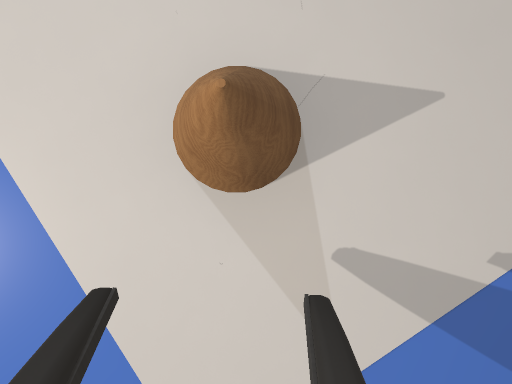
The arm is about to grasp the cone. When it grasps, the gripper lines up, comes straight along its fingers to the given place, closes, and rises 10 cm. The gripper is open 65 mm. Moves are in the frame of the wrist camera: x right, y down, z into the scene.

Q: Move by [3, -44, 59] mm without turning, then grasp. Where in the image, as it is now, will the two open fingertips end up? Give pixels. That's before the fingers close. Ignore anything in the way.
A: [166, 175] and [295, 178]

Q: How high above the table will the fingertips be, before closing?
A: 8 mm

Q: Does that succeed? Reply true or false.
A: false
